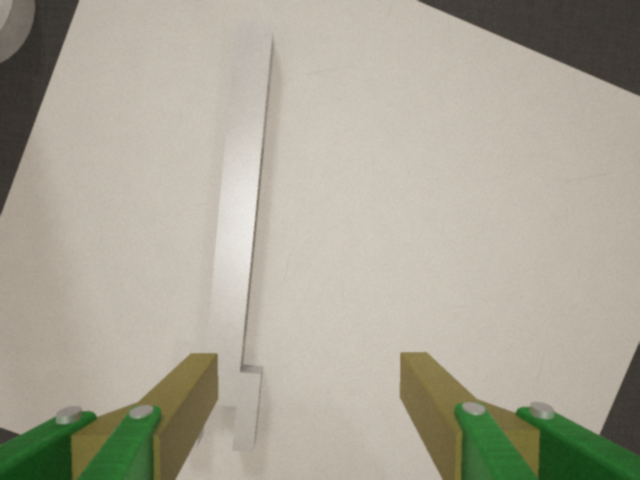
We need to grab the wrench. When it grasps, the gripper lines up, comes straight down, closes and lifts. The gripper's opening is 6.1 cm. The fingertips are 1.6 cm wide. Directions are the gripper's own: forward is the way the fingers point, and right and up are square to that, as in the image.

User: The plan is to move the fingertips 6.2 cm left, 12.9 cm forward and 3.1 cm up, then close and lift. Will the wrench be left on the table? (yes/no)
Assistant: no
